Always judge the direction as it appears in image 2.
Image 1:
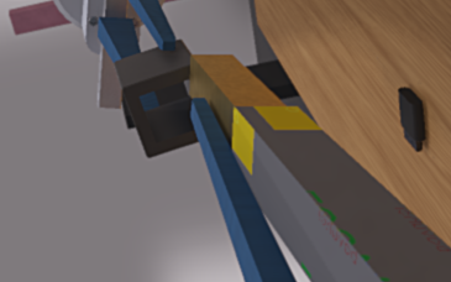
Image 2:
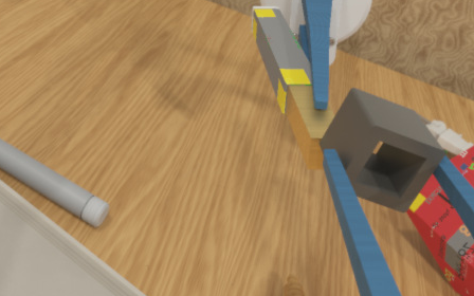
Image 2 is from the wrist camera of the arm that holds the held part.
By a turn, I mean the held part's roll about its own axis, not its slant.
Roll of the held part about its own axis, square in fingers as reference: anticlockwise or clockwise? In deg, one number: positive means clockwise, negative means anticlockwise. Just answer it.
+23
